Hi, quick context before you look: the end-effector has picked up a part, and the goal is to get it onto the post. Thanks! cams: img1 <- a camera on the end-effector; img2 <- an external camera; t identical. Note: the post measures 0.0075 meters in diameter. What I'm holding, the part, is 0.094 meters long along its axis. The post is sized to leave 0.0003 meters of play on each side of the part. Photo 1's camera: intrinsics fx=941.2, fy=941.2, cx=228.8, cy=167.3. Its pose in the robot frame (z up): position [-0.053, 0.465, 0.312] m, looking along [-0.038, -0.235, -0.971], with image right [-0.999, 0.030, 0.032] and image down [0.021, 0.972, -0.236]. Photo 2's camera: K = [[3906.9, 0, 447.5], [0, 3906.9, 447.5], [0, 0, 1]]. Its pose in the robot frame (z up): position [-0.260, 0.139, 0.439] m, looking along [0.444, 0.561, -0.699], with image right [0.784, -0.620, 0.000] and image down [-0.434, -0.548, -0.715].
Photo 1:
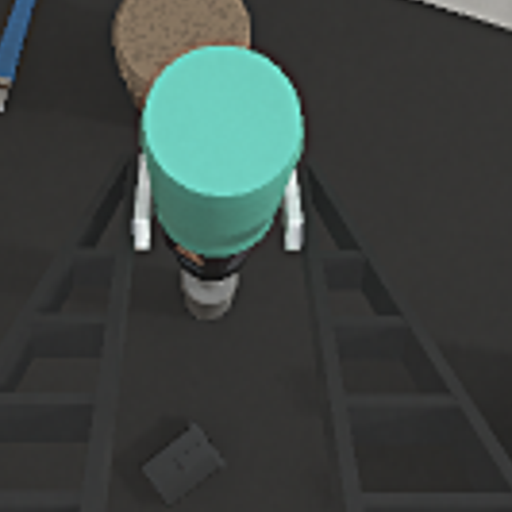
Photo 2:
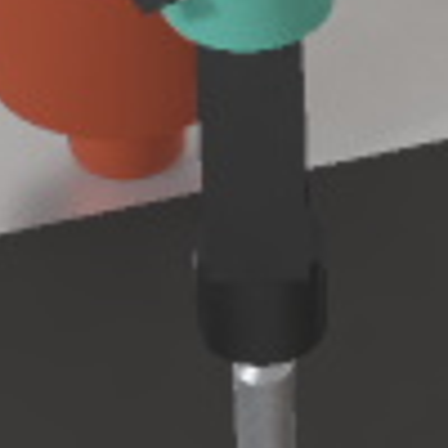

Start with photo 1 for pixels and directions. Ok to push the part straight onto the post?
Yes. It's lined up and straight, so push it straight on.
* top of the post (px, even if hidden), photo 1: [212, 247]
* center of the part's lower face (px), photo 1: [211, 244]
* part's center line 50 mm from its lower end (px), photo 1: [216, 196]
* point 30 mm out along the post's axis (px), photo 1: [214, 223]
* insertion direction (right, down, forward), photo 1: [-0.03, 0.24, 0.97]
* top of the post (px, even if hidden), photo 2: [262, 353]
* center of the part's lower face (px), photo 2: [262, 324]
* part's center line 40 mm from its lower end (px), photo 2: [251, 71]
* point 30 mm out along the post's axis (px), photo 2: [253, 169]
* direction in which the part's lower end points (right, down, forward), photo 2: [0.00, 0.72, 0.70]
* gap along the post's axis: 4.8 mm
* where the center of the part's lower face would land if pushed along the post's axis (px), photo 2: [263, 352]
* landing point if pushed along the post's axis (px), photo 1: [211, 247]
